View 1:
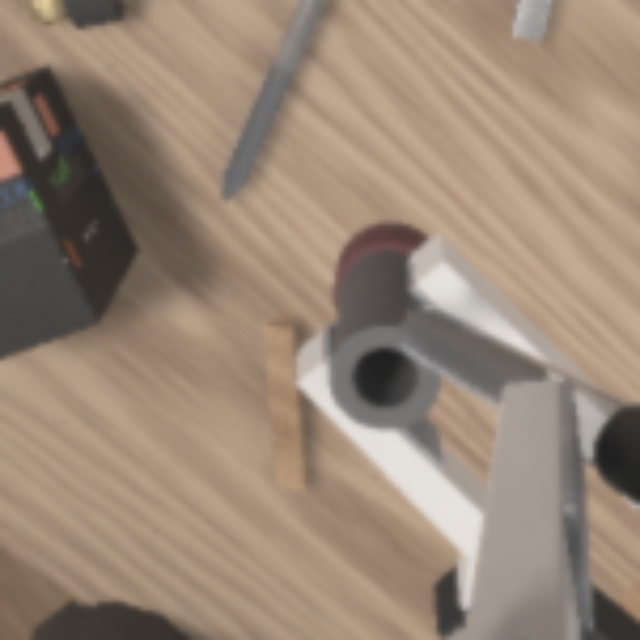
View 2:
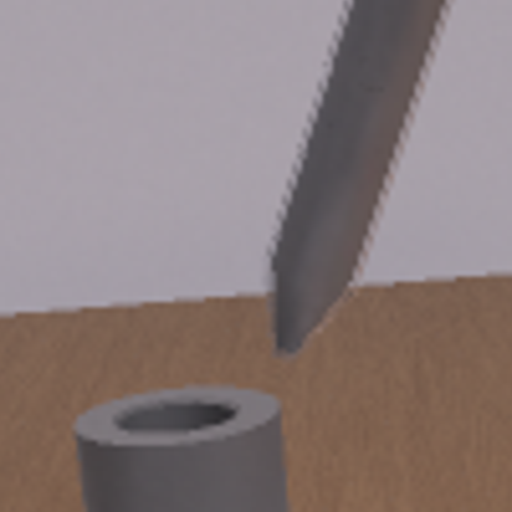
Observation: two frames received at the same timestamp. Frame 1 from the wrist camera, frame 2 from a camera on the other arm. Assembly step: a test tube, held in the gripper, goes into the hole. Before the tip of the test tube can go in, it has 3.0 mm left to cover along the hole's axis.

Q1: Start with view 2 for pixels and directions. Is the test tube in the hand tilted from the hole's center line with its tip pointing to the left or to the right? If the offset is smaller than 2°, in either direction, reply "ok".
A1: left

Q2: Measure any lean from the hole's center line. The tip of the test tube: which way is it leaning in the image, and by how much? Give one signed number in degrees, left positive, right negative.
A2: 21.3°

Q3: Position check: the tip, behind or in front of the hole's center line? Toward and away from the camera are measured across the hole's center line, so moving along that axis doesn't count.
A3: behind

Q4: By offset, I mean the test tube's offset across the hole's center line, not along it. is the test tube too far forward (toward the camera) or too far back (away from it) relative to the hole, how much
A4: too far back, 5.9 mm

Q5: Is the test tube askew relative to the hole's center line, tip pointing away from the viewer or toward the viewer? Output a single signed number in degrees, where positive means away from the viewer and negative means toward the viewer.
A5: +5.3

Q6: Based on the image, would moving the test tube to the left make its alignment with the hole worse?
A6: No

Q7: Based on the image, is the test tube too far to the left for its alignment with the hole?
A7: No
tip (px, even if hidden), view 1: [409, 324]
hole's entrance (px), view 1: [384, 378]
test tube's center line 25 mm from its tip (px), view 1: [463, 354]
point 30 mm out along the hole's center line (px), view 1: [380, 457]
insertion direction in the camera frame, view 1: [-0.06, -0.35, 0.93]
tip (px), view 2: [283, 357]
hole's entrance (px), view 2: [176, 414]
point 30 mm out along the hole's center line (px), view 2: [143, 86]
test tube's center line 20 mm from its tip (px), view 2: [348, 154]
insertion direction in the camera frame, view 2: [0.11, 0.94, 0.31]
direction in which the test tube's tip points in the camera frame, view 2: [-0.25, 0.88, 0.40]
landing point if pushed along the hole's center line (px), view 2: [285, 388]
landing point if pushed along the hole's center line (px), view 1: [409, 317]

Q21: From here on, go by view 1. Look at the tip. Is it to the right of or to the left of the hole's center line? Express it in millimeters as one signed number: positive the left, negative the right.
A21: -3.8

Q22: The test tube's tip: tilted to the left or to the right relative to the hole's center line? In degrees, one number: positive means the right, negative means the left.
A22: -19.0
